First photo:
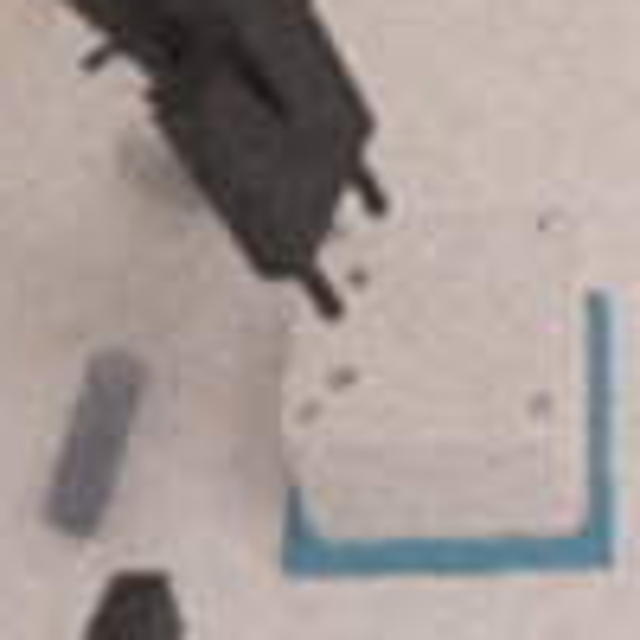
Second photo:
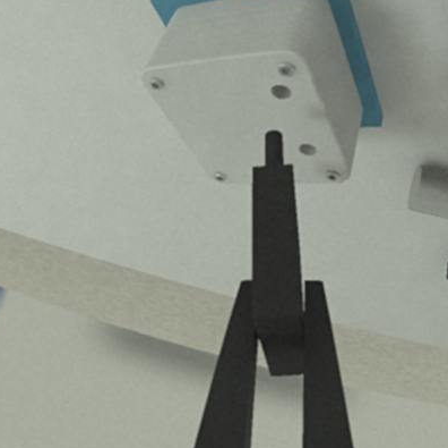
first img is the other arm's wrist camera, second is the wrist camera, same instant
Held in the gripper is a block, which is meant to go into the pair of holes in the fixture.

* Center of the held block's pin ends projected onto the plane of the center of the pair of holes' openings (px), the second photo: (287, 130)
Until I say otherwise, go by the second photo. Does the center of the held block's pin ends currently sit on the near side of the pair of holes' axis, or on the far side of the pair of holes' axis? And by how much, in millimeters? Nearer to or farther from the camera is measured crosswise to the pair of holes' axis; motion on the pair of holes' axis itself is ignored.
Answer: 4.4 mm to the far side
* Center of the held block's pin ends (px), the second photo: (277, 165)
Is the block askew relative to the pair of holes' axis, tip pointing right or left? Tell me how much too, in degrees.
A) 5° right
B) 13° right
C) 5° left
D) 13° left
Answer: D
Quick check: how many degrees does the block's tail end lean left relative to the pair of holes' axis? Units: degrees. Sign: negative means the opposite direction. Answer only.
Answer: -13
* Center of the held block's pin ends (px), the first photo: (358, 261)
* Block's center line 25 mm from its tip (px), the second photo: (279, 243)
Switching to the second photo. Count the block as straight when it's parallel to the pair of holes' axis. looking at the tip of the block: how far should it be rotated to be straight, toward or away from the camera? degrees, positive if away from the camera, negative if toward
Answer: -8°
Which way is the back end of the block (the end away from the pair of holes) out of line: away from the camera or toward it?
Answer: Toward it
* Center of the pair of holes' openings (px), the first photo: (348, 326)
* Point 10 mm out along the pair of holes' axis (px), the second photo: (287, 150)
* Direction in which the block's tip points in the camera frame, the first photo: [0.30, 0.62, 0.72]
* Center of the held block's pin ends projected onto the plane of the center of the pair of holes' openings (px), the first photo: (369, 312)
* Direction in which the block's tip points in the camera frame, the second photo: [-0.06, -0.82, 0.58]
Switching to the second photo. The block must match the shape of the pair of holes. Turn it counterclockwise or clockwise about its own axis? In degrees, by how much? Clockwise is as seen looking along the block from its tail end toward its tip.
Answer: 15° counterclockwise
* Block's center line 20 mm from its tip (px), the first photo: (309, 180)
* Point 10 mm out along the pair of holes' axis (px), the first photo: (339, 285)
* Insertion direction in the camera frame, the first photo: [0.03, 0.67, 0.74]
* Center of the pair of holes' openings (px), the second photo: (295, 123)
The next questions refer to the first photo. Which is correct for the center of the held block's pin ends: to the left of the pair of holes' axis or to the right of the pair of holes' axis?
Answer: Right
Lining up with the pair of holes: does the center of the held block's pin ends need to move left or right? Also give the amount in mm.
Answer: 4.2 mm left
